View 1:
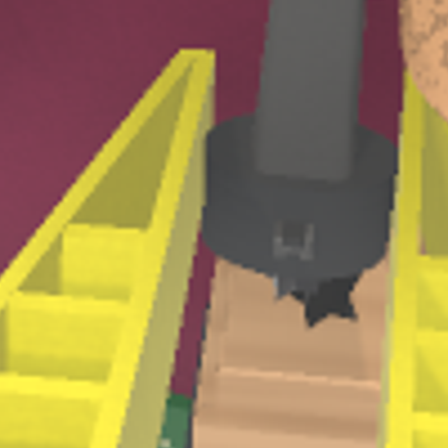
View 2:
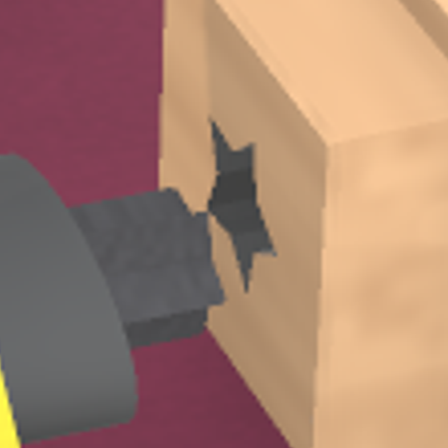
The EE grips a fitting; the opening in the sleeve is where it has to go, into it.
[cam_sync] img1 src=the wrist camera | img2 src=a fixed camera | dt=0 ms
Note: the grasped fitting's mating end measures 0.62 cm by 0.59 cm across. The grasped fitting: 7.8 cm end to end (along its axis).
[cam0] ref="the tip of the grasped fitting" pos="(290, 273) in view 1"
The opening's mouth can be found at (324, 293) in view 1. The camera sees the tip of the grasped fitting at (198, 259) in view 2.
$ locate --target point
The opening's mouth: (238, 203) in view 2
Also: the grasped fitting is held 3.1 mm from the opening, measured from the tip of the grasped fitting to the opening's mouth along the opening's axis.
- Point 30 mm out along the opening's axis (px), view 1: (340, 108)
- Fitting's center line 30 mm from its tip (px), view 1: (309, 83)
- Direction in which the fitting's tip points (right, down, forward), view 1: [-0.09, 0.68, 0.73]
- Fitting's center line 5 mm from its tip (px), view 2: (84, 281)
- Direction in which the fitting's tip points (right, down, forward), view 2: [0.94, -0.17, 0.28]
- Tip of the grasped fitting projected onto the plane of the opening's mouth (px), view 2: (269, 244)
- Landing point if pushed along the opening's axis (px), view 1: (289, 290)

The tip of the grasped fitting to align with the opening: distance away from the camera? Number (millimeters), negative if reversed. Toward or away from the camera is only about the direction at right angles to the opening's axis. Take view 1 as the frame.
-0.1

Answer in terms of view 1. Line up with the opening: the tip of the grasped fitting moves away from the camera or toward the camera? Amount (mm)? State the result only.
Toward, 0.1 mm

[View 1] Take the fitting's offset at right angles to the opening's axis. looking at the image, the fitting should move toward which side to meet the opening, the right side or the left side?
the right side

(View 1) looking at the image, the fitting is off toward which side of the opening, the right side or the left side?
the left side

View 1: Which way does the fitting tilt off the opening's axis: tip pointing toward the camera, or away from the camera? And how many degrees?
0 deg

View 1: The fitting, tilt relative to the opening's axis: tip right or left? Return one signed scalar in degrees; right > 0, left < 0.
-1

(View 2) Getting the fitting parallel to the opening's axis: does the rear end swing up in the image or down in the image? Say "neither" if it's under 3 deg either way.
neither
